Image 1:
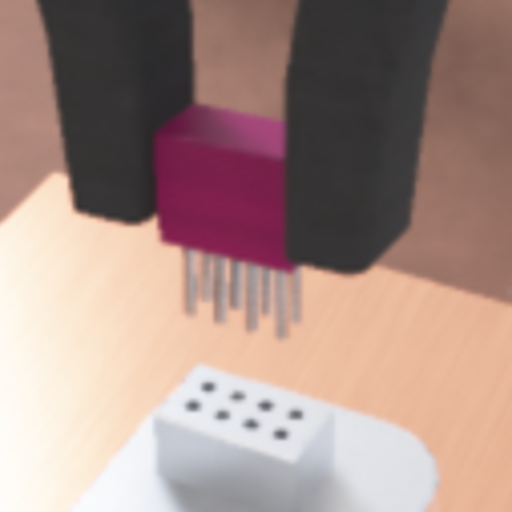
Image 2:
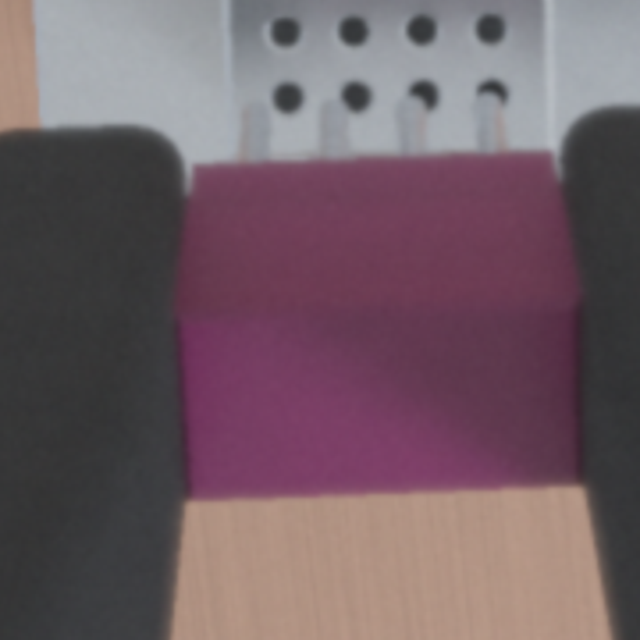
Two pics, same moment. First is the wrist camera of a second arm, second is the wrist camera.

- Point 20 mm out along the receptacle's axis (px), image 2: x=365, y=205
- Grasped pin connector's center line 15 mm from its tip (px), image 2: x=378, y=315
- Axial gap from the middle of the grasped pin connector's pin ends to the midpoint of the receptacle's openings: 13 mm
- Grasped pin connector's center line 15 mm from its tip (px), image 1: x=241, y=188
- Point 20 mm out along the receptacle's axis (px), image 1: x=241, y=259
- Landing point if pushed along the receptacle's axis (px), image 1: x=244, y=409
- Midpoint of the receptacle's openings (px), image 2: x=388, y=65
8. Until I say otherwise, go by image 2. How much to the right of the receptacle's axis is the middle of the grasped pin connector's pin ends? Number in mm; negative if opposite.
0
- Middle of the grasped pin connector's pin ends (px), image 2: x=373, y=146
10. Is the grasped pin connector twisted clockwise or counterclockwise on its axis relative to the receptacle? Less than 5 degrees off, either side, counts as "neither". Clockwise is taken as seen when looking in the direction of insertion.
neither
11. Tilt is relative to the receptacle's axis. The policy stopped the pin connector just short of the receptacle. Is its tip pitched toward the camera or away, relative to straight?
Its tip is pitched toward the camera.
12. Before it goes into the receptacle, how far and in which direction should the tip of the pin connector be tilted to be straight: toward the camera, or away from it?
6.4° away from the camera
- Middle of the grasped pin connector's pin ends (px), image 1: x=243, y=317
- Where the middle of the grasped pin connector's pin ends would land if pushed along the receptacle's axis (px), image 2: x=386, y=64
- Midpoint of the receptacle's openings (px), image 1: x=244, y=409
